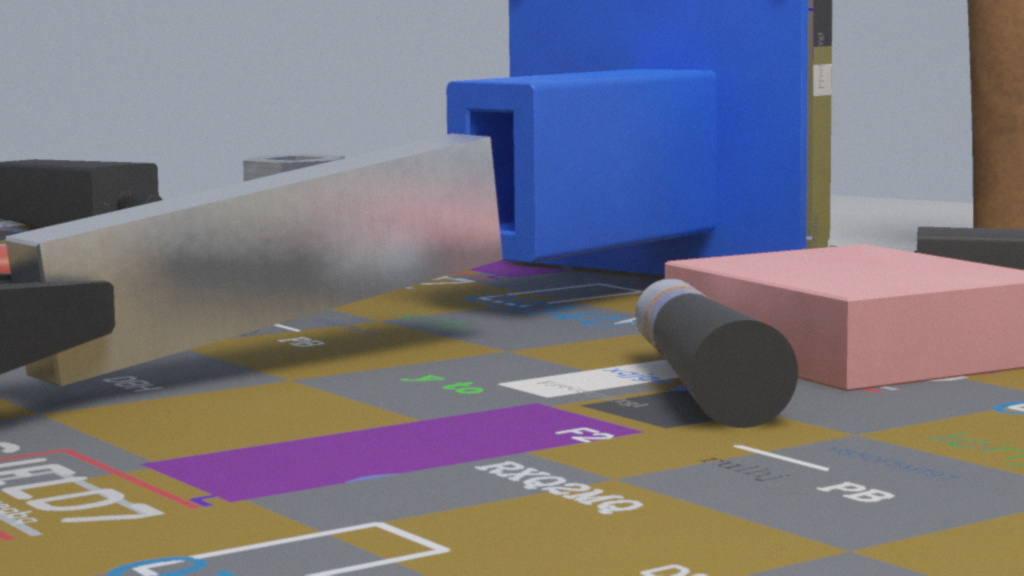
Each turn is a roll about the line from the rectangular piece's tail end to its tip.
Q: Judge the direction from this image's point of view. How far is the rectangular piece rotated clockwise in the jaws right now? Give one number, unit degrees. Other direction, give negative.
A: -1
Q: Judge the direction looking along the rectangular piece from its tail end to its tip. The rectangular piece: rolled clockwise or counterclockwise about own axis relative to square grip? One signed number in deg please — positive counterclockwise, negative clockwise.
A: 1
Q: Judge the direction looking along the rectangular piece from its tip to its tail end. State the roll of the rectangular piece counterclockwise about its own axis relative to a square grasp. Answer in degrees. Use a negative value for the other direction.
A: -1
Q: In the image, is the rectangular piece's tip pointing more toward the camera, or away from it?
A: away
